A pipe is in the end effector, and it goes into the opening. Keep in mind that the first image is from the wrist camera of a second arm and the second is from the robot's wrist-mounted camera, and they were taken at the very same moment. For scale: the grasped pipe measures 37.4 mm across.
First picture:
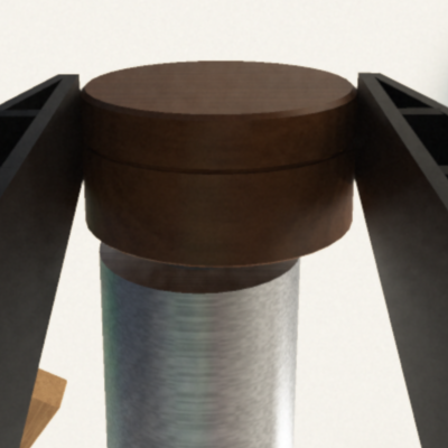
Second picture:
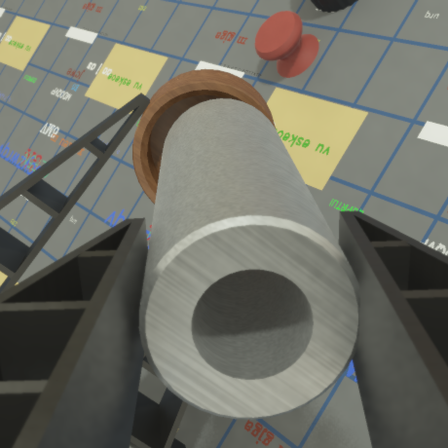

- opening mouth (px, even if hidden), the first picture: (218, 214)
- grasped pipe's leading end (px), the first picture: (200, 245)
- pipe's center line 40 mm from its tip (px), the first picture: (200, 427)
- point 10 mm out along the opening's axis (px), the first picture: (218, 266)
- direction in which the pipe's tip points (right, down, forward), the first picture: [0.00, -0.95, -0.30]
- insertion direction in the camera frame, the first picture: [-0.01, -0.97, -0.25]
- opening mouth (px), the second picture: (206, 156)
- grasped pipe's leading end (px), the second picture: (222, 159)
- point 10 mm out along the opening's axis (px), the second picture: (205, 165)
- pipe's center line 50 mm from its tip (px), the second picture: (231, 206)
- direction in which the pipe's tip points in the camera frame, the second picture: [-0.05, -0.37, 0.93]
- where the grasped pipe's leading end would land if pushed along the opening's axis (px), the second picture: (222, 153)
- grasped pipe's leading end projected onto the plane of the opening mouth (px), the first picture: (199, 207)

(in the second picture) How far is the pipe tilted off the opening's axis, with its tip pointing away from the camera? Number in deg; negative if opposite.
+2

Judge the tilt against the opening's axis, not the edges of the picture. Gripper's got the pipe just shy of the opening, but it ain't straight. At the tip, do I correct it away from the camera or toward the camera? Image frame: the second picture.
Toward

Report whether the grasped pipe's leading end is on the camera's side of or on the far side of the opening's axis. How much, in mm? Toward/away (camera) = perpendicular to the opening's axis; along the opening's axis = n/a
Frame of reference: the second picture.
camera's side, 1.2 mm

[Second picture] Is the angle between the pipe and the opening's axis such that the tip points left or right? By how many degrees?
left, 2°

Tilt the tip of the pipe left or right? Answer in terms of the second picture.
Right

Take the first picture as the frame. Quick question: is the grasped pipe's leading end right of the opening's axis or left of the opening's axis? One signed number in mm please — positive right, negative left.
-3.4

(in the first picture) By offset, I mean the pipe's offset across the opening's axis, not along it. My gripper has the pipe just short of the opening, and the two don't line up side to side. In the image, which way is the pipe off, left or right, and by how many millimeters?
Left, 3.4 mm
